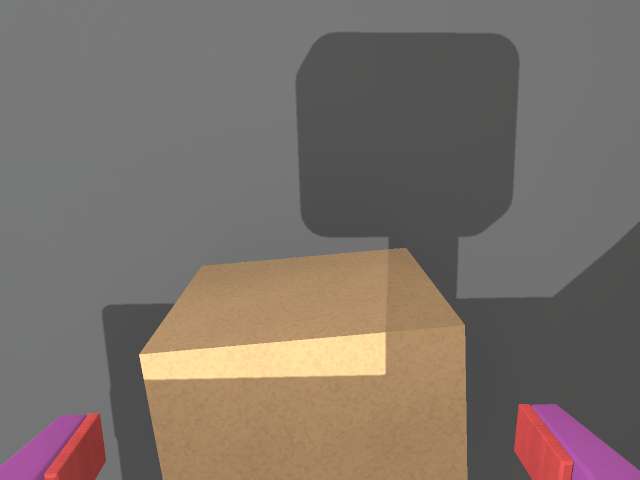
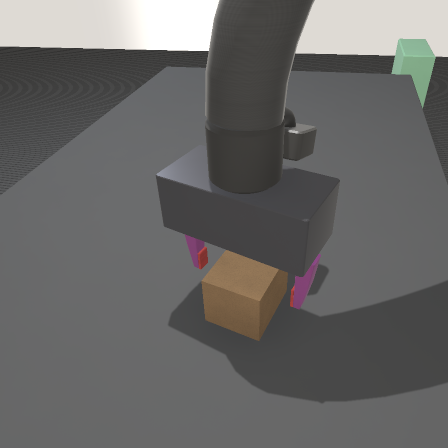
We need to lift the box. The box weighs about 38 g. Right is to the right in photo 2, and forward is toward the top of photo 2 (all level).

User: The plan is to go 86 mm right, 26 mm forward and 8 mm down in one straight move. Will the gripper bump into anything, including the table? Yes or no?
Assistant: Yes
